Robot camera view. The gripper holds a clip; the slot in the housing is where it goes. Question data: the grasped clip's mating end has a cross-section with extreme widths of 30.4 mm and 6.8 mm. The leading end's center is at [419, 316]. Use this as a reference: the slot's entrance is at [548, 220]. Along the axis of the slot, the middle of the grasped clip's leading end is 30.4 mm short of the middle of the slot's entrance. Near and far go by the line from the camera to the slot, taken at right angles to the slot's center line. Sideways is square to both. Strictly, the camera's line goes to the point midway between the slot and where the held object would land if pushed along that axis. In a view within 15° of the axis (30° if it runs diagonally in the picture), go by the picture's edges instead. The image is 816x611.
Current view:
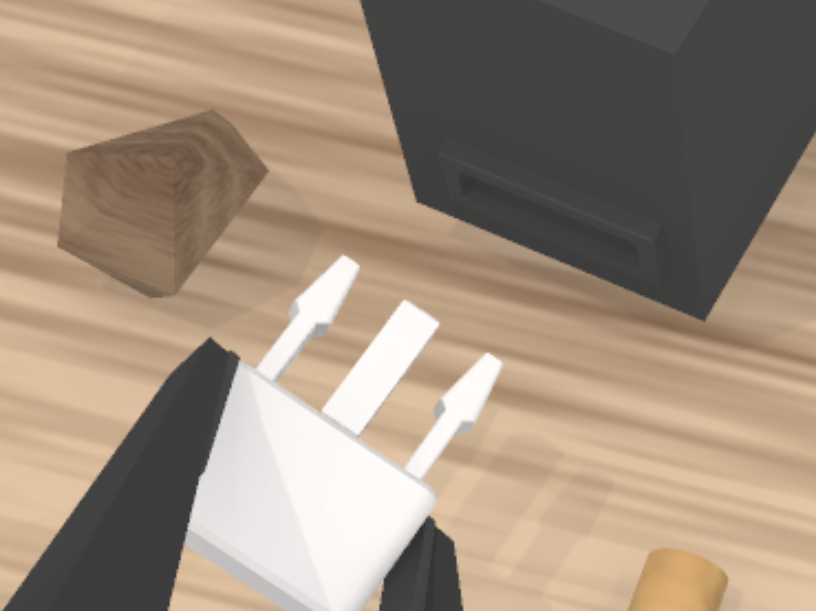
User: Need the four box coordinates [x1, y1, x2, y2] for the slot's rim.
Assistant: [456, 170, 640, 270]
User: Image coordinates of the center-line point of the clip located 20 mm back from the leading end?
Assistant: [339, 425]
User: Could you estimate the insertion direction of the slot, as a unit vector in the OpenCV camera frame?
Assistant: [0.41, -0.78, 0.48]
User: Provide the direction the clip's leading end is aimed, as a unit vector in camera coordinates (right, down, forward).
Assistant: [0.45, -0.75, 0.48]
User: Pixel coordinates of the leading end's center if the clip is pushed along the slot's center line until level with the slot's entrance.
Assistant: [524, 156]
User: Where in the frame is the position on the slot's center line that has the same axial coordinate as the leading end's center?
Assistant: [448, 377]
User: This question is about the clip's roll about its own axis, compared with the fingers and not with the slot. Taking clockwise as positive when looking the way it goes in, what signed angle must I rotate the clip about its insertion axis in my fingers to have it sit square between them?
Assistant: 18°
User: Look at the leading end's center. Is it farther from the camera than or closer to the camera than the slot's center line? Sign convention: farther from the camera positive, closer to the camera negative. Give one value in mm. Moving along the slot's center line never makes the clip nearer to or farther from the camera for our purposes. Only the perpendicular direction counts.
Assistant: -15
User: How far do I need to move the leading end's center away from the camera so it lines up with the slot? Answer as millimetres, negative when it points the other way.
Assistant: 15
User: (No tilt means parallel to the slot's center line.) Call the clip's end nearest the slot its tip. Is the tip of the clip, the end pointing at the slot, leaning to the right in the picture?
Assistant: Yes
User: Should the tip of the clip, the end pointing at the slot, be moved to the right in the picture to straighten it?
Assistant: No
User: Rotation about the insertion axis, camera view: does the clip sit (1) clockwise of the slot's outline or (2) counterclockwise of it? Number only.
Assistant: 1
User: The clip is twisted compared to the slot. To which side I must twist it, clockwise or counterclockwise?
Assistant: Counterclockwise
